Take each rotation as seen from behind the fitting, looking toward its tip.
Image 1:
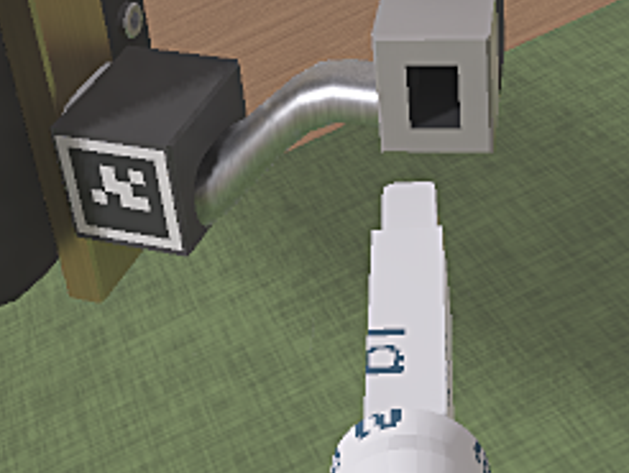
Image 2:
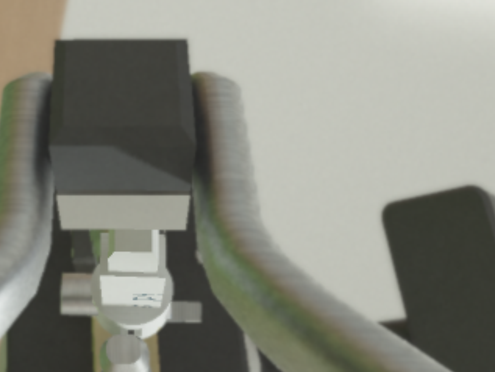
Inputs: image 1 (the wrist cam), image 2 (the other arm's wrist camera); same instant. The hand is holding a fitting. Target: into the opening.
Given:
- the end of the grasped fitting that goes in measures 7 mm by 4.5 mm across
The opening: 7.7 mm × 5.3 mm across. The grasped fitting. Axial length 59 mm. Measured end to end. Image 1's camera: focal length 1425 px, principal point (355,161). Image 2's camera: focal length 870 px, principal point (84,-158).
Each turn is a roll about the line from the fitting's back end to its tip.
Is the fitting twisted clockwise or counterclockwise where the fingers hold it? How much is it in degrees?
Counterclockwise, 5°
